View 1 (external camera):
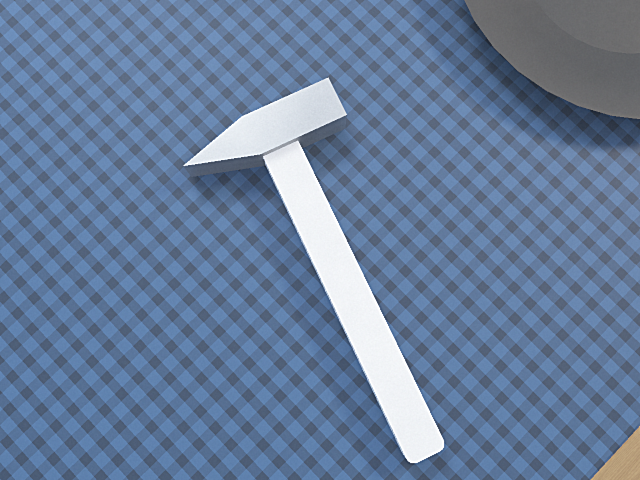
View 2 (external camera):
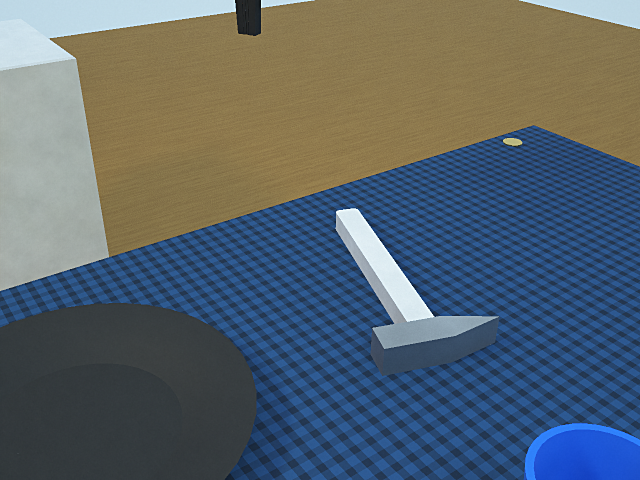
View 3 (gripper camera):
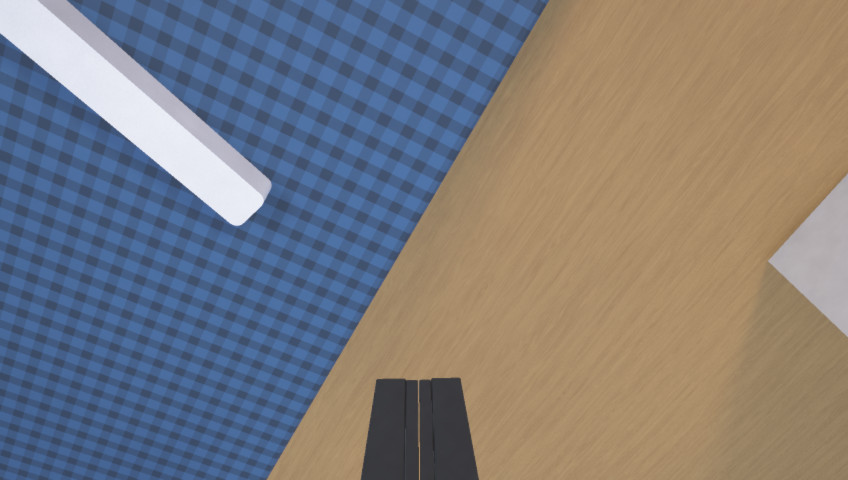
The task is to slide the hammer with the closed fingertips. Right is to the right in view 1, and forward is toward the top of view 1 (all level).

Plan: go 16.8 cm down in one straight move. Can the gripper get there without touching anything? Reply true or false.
true
